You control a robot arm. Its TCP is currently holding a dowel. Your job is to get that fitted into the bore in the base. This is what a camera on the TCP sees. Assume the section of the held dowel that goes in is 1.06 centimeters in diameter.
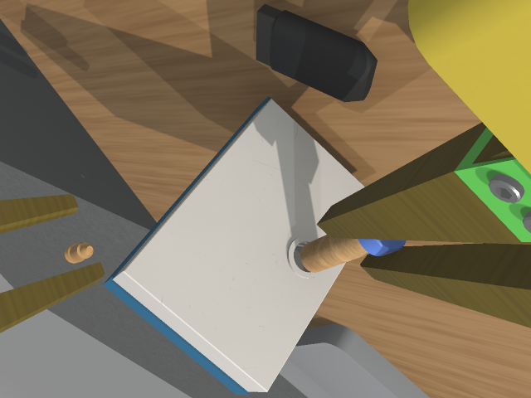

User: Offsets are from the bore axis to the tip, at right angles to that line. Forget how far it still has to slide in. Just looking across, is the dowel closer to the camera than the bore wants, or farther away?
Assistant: farther away

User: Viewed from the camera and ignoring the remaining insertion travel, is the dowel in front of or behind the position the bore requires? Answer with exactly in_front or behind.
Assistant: behind

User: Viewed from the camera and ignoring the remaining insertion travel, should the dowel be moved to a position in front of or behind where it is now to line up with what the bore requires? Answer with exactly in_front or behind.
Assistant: in_front

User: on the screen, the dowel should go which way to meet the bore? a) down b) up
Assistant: b

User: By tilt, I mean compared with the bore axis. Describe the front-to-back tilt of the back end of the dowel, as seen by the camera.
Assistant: Leaning away from the camera

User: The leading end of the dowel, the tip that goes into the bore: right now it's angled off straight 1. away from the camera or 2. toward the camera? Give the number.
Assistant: 2

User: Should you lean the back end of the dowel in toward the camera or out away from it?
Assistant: toward
